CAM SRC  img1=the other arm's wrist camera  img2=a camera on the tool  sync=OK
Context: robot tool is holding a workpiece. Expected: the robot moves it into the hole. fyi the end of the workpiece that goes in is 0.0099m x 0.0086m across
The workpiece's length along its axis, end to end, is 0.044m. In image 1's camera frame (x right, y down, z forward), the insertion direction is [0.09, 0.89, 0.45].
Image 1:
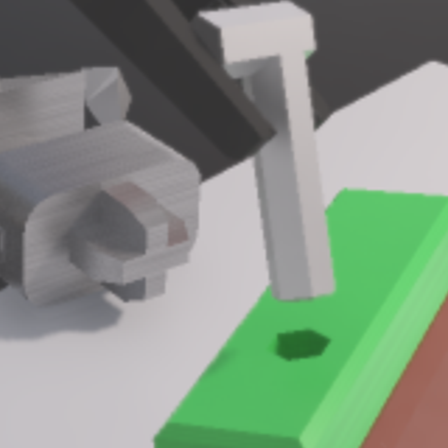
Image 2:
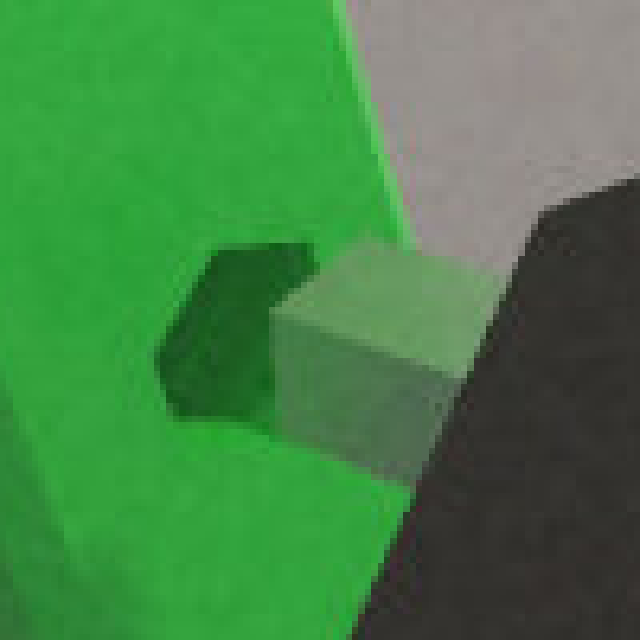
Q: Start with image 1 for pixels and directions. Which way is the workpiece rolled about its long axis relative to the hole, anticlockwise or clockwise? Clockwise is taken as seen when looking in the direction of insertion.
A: Clockwise
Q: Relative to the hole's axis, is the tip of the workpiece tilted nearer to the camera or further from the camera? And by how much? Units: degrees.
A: 18° nearer
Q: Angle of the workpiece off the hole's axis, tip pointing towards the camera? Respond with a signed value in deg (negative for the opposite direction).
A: +18
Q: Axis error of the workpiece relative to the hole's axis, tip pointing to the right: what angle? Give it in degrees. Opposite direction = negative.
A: +3
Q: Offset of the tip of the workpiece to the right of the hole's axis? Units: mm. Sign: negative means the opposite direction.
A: +1
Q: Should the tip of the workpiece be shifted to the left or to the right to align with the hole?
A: Left
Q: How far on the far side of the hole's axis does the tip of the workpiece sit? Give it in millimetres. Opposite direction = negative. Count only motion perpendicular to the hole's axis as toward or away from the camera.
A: +2
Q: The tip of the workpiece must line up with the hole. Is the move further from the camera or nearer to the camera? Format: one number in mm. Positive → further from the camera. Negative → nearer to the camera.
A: -2
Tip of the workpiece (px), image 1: [303, 297]
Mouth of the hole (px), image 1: [298, 344]
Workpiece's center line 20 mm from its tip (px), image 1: [286, 165]
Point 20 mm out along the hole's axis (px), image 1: [288, 224]
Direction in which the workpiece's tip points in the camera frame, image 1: [0.14, 0.98, 0.14]
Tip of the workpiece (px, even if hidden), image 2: [366, 355]
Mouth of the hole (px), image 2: [248, 347]
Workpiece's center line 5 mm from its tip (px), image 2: [425, 376]
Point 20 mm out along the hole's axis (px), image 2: [594, 508]
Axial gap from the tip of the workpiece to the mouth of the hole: 7 mm
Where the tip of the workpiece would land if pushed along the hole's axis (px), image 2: [248, 301]
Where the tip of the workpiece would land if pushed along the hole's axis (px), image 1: [307, 338]
